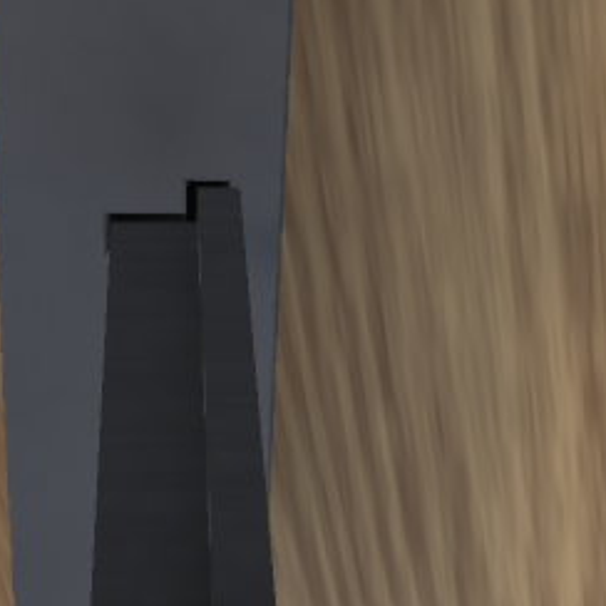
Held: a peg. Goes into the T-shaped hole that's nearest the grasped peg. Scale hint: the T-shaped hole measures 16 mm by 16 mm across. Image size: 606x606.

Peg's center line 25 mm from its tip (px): (177, 385)
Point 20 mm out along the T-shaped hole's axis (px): (166, 329)
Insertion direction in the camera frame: [0.00, -0.39, 0.92]

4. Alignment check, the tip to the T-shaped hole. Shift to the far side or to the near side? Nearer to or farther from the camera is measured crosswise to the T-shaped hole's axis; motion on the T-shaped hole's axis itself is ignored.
Far side
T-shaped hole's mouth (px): (168, 235)
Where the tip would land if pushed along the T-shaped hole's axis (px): (175, 184)

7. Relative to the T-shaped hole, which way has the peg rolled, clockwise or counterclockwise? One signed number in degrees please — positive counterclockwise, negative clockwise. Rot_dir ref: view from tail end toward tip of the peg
1
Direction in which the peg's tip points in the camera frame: [-0.02, -0.48, 0.88]
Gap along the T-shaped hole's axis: 11.8 mm

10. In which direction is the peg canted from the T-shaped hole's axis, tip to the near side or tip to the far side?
Near side

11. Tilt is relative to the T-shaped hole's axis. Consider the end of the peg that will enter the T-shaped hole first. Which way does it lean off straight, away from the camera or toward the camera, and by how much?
Toward the camera, 5°
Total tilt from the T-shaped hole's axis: 6 degrees
